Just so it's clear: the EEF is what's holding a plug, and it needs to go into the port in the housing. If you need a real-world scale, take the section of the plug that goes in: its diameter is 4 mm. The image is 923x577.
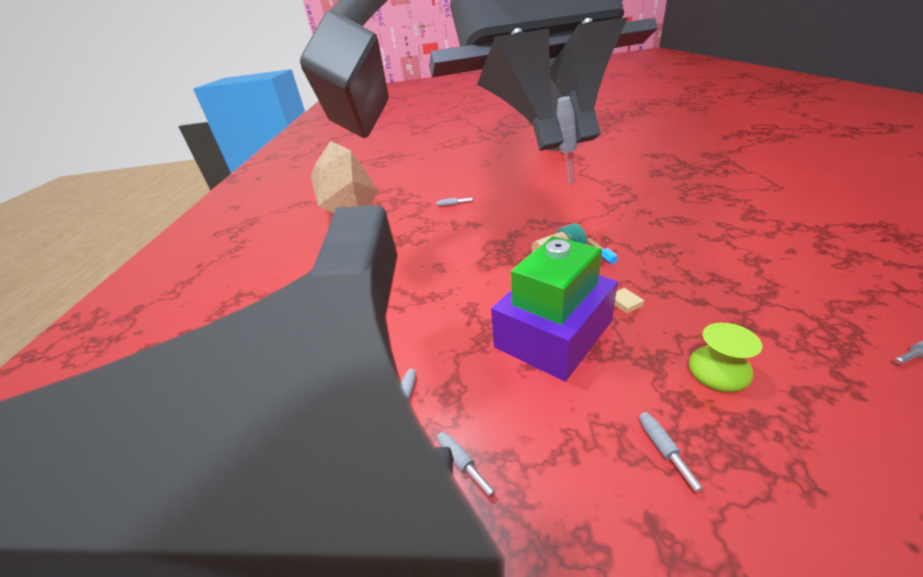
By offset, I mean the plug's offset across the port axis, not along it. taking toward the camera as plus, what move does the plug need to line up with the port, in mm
-9.2 mm

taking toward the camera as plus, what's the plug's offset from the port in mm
+9.2 mm

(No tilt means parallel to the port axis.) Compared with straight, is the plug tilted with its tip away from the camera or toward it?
It's tilted with its tip away from the camera.

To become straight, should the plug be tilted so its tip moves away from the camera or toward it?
It should be tilted so its tip moves toward the camera.

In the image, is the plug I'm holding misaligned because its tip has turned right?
Yes

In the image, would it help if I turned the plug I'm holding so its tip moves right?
No

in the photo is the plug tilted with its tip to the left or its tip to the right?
right

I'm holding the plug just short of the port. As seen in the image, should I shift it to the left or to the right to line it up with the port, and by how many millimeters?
To the left, 5.3 mm

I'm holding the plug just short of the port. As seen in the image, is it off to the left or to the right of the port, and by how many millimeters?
To the right, 5.3 mm

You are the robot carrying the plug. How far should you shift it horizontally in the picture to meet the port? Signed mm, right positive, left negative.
-5.3 mm
